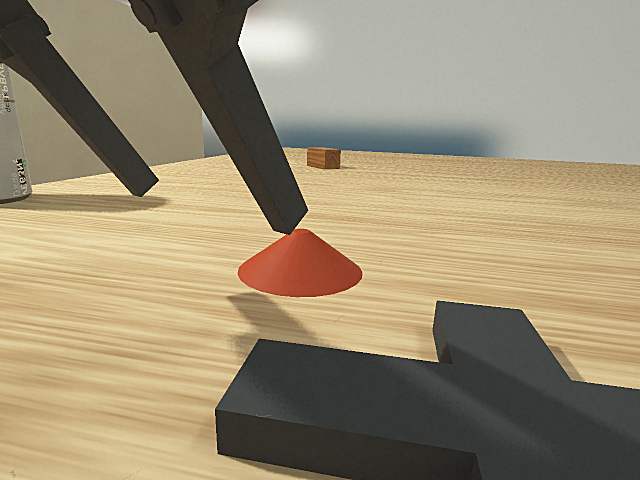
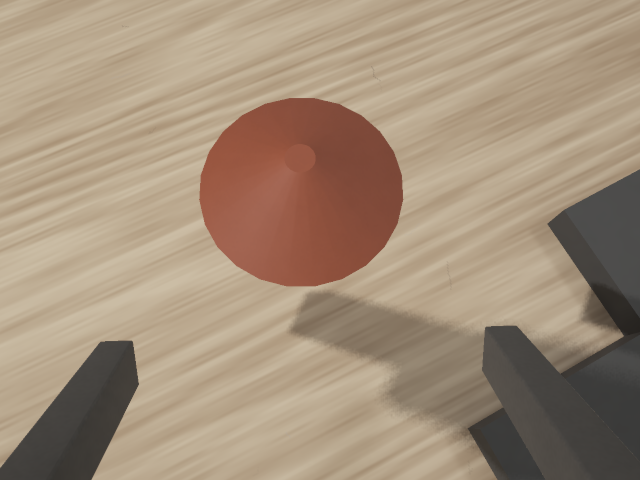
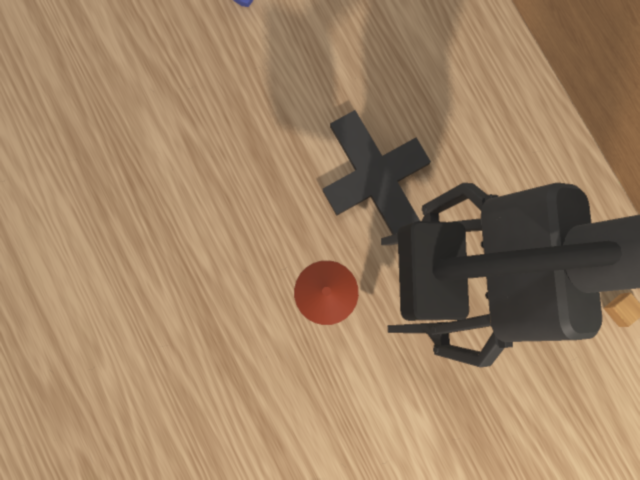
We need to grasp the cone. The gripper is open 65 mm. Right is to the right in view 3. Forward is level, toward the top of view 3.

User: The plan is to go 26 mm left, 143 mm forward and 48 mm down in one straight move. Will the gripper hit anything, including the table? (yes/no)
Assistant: yes
